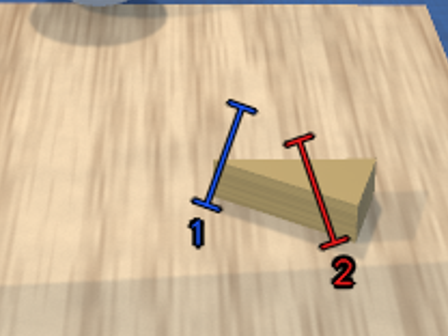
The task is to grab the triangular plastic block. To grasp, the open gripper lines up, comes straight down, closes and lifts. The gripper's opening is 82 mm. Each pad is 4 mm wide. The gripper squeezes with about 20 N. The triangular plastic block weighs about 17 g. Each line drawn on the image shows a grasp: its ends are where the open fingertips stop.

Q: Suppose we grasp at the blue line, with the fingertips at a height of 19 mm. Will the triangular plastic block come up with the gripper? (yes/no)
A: no
